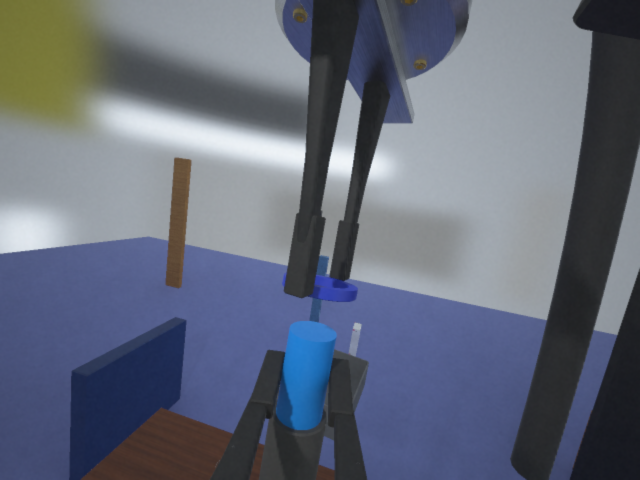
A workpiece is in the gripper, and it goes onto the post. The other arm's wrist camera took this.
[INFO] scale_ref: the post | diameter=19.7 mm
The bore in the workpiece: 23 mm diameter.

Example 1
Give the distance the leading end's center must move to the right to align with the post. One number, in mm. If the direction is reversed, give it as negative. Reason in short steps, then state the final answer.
Leading end at x=319, y=290, post at x=313, y=330
Gap along the axis ≈ 17.5 mm
Pushed straight on, it lands at x=311, y=332
Its miss has a component of 1.2 px to the left
Scale that way ≈ 2.43 px/mm
Offset = 1.2 / 2.43 = 0.5 mm
Answer: 0.5

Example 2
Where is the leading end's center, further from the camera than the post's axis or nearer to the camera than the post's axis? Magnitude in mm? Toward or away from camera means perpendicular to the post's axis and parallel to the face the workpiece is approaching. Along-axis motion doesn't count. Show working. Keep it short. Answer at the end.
Leading end at x=319, y=290, post at x=313, y=330
Gap along the axis ≈ 17.5 mm
Pushed straight on, it lands at x=311, y=332
Its miss has a component of 1.8 px nearer to the camera
Scale that way ≈ 1.01 px/mm
Offset = 1.8 / 1.01 = 1.8 mm
Answer: Nearer, 1.8 mm

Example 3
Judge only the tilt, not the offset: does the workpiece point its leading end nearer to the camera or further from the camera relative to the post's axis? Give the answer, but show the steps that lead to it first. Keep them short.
If it were straight, the workpiece would be seen about 75° from end-on
It's seen about 79° from end-on
Its rear end leans 79 - 75 = 4° further from the camera, so its leading end points nearer to the camera
Answer: Nearer
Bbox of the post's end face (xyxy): [289, 320, 336, 342]
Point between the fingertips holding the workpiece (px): x=322, y=284
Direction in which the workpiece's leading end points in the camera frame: [-0.19, 0.98, 0.01]
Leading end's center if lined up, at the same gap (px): x=320, y=289
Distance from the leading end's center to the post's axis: 1.8 mm
